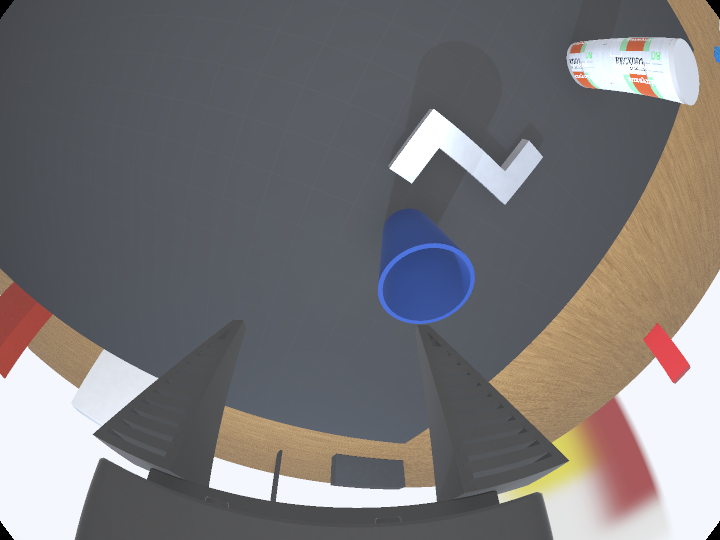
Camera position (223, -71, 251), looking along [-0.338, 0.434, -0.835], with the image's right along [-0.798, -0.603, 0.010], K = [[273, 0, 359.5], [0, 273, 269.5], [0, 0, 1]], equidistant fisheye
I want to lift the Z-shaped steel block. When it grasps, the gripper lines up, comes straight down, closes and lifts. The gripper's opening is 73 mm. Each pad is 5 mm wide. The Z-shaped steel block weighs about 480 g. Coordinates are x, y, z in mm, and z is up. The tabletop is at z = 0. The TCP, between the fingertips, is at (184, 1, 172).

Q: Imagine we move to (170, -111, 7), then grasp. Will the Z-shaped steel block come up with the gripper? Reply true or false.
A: false

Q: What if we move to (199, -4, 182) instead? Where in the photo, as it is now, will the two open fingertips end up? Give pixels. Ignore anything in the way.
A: (208, 315) and (401, 323)

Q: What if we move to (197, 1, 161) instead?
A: (228, 293) and (390, 298)
